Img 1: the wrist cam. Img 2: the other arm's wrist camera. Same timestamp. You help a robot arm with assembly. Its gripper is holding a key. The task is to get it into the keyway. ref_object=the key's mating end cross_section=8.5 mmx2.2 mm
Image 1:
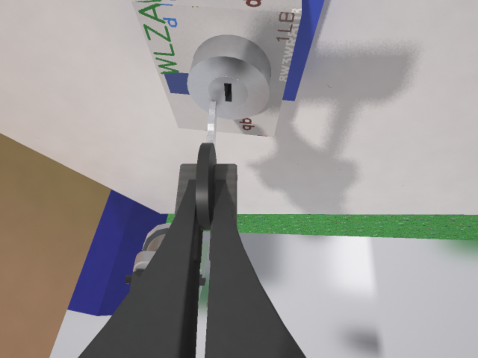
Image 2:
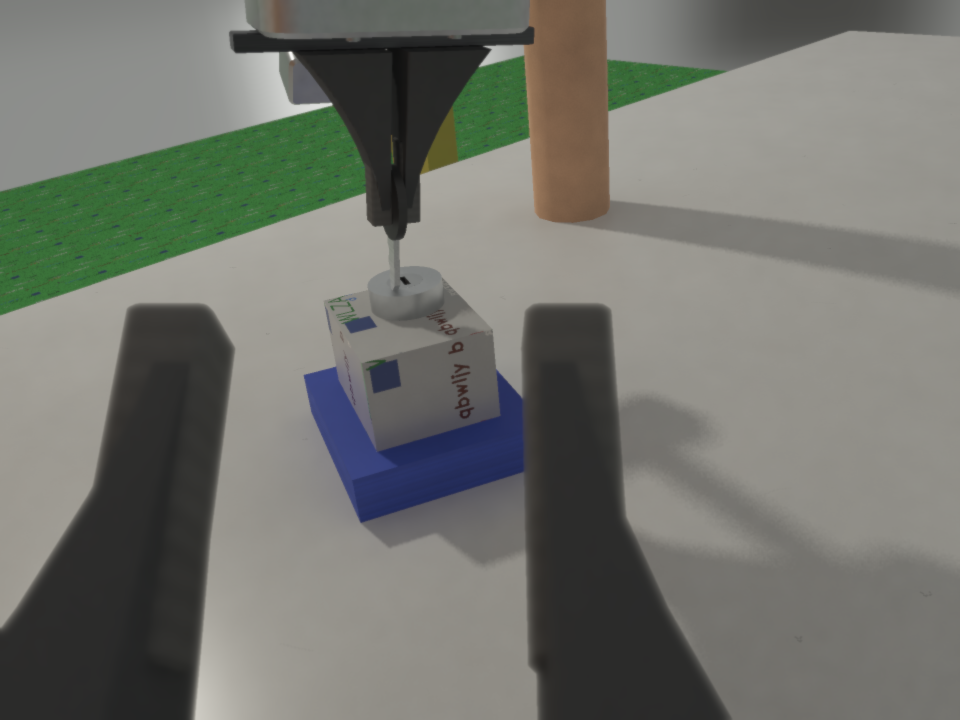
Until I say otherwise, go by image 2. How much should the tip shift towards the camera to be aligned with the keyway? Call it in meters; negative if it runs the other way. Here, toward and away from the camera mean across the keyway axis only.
-0.0074
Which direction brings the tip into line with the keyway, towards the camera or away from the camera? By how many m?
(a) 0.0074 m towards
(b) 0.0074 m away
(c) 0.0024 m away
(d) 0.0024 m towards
b
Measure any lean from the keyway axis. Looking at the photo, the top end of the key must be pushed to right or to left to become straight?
left
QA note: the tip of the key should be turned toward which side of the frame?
Right
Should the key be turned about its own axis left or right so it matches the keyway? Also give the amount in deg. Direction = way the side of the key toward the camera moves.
0 degrees
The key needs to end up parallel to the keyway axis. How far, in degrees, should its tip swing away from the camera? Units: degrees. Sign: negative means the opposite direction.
1
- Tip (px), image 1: (213, 103)
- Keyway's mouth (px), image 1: (228, 92)
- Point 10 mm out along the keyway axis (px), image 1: (224, 114)
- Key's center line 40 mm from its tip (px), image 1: (207, 202)
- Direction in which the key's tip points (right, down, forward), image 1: [0.00, -0.91, 0.42]
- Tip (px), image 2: (394, 289)
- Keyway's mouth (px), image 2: (404, 280)
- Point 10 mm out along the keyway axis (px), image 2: (401, 257)
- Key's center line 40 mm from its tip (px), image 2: (391, 187)
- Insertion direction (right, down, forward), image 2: [0.09, 0.87, 0.48]
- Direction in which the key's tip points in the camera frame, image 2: [-0.02, 0.89, 0.45]
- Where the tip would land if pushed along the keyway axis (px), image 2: (394, 289)
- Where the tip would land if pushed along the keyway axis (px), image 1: (213, 103)
